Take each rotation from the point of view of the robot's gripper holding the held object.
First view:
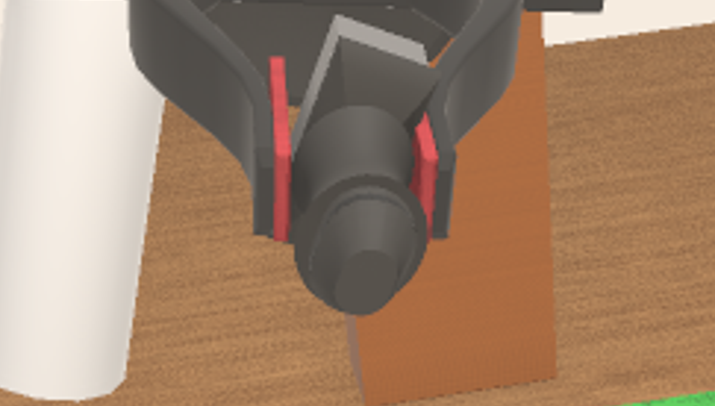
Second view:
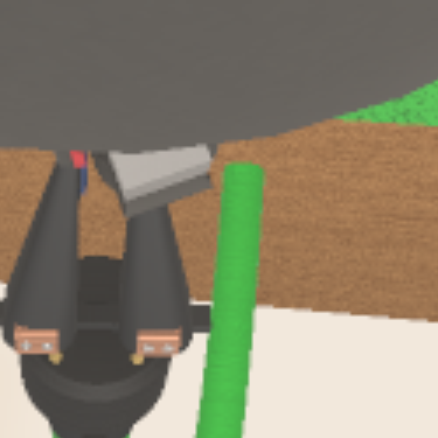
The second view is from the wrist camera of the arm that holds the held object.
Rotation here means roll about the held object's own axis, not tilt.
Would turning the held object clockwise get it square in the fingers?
Yes
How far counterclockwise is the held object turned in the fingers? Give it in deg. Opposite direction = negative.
17
